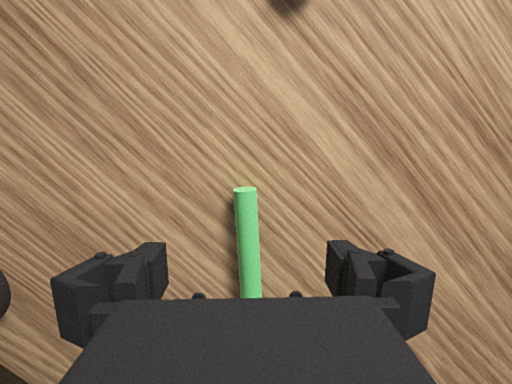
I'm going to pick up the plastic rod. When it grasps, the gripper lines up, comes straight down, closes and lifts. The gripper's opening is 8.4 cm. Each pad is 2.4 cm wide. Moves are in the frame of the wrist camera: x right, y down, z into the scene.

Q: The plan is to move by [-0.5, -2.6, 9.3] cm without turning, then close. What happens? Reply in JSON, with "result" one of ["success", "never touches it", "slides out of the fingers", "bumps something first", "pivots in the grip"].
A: {"result": "never touches it"}
